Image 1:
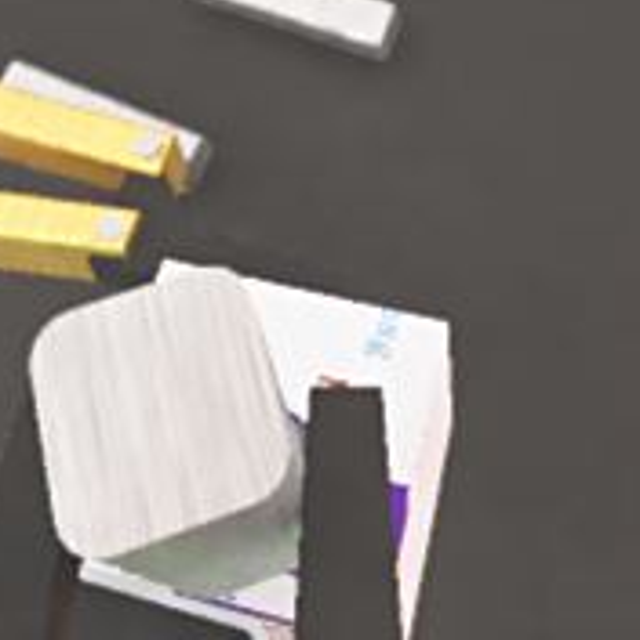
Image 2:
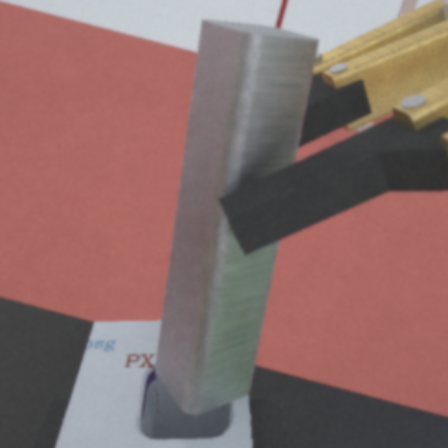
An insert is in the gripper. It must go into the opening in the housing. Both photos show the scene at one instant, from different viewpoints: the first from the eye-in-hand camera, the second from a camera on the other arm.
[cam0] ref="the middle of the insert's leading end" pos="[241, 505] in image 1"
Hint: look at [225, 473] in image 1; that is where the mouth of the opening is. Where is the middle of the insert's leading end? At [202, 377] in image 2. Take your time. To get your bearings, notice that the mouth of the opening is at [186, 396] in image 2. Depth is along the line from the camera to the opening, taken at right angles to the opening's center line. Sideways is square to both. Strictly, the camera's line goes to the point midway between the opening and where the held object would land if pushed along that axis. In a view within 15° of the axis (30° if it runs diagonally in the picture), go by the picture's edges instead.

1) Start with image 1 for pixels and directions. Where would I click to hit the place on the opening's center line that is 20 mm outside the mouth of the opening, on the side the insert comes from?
[202, 422]

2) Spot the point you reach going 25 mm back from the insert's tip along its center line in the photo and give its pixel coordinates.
[223, 483]

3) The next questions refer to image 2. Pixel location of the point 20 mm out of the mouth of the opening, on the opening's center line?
[182, 327]

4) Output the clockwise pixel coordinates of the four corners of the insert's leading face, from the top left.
[149, 362], [215, 342], [256, 391], [186, 419]

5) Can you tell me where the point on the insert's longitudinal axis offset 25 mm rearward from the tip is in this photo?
[217, 283]

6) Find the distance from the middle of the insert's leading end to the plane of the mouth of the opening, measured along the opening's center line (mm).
1.9

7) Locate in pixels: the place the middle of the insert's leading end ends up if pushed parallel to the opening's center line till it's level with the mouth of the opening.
[202, 383]

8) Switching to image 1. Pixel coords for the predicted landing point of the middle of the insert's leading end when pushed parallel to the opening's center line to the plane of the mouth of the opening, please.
[243, 509]

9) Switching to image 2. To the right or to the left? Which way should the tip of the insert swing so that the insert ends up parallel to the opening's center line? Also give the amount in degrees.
9 degrees right

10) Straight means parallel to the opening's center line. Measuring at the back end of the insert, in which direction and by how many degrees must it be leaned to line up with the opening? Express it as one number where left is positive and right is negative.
+9°

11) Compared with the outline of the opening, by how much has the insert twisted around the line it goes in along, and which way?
Anticlockwise, 32°.

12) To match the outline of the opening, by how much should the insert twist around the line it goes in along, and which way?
Clockwise, 32°.

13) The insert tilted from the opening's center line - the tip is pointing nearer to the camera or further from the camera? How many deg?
5 degrees nearer

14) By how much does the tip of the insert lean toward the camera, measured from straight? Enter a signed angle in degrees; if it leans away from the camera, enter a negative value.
5°

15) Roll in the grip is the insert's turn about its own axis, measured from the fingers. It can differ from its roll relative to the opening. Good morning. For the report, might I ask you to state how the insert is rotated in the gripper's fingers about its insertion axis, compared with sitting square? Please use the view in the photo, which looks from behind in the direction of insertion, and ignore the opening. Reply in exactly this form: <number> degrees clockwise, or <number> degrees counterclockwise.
18 degrees counterclockwise

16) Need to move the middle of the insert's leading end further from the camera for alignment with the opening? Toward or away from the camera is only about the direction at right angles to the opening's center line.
no

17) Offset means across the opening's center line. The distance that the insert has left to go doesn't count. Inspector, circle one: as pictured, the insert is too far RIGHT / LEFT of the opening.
Right

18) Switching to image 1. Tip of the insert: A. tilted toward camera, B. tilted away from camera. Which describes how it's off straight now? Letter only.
B

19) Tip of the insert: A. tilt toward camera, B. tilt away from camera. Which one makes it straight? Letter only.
A
